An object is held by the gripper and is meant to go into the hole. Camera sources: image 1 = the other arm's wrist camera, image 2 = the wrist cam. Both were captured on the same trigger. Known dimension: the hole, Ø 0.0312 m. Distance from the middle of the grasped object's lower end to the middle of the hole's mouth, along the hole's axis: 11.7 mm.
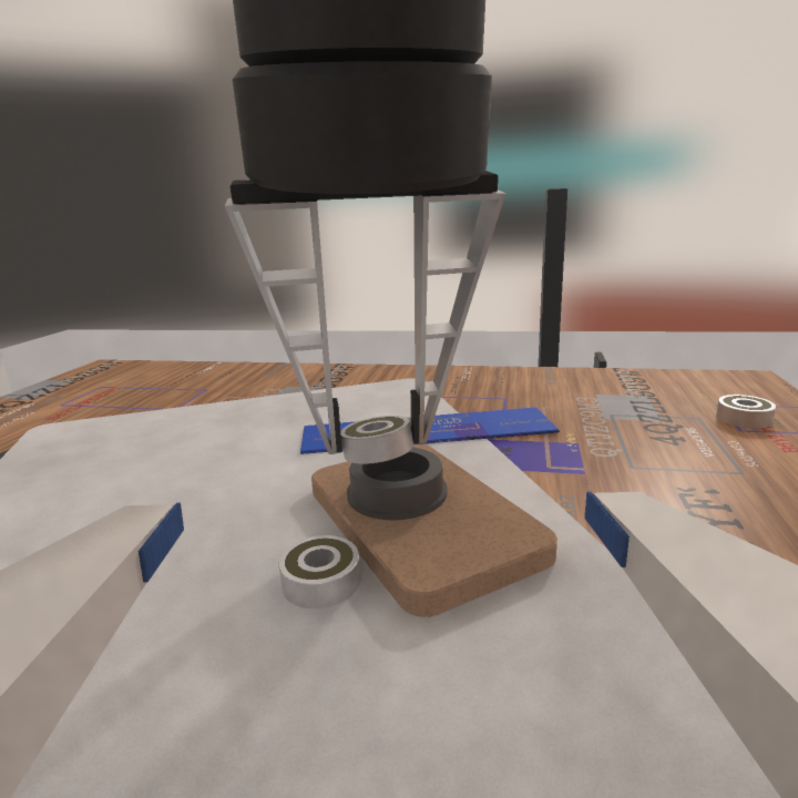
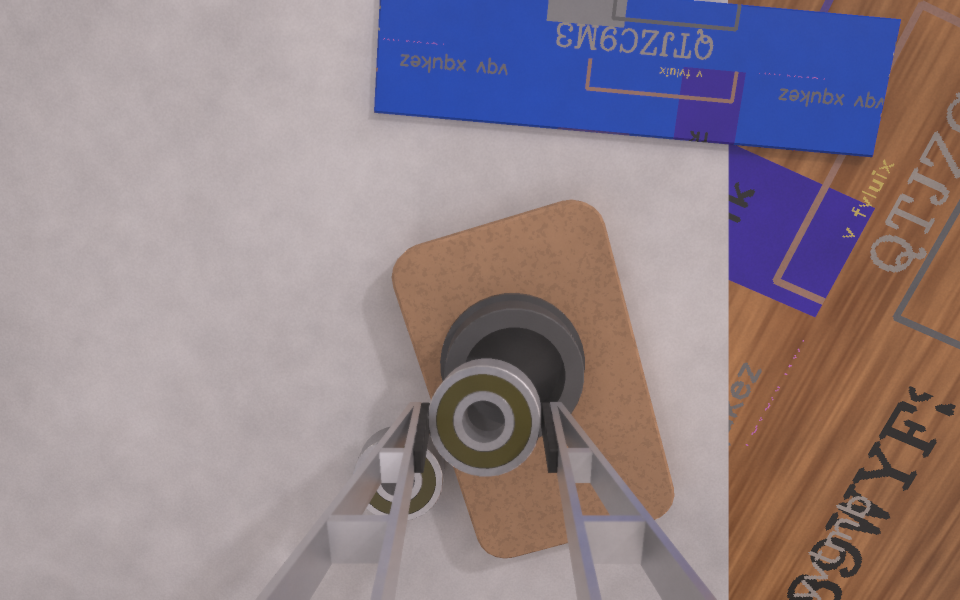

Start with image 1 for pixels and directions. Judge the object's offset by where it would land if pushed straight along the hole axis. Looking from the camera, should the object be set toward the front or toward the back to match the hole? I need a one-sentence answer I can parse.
It should be set toward the back.

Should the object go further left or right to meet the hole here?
right

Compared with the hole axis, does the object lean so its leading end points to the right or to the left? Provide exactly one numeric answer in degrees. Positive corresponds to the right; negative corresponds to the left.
7

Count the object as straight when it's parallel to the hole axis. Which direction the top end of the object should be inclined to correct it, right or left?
It should be inclined to the right.

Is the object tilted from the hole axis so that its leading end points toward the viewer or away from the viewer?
toward

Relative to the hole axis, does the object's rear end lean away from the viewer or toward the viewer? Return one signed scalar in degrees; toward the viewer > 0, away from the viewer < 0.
-6

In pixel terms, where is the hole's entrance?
x=395, y=465

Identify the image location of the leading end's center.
x=378, y=450

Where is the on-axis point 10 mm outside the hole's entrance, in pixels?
x=394, y=445

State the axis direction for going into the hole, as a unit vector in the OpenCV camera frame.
[0.04, 0.94, 0.33]

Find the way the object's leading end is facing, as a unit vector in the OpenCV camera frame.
[0.17, 0.96, 0.24]

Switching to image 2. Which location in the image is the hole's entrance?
x=514, y=377

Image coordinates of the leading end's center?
x=487, y=411

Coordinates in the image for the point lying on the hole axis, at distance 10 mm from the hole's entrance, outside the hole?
x=515, y=388

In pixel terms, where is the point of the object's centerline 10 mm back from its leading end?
x=483, y=420

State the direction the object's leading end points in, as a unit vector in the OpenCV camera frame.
[0.11, -0.08, 0.99]

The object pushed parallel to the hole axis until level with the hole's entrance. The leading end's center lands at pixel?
x=487, y=397

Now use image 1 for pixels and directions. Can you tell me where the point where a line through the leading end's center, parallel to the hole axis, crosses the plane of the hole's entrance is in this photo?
x=380, y=473

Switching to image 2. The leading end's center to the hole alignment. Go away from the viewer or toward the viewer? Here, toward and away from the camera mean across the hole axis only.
toward
